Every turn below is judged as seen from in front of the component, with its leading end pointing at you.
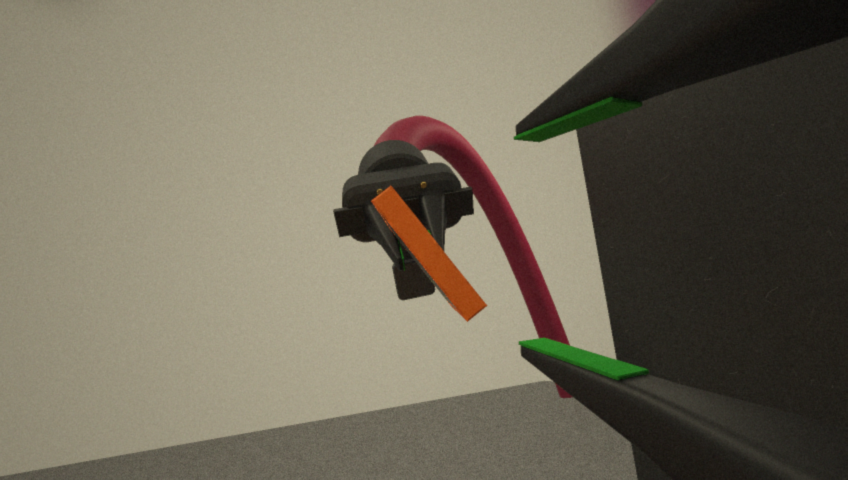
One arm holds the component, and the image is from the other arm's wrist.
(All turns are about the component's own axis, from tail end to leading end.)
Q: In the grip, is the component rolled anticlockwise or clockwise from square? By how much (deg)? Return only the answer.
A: Anticlockwise, 28°

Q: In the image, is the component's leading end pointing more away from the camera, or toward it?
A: Toward

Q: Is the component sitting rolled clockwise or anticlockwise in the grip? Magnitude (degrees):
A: Anticlockwise, 28°
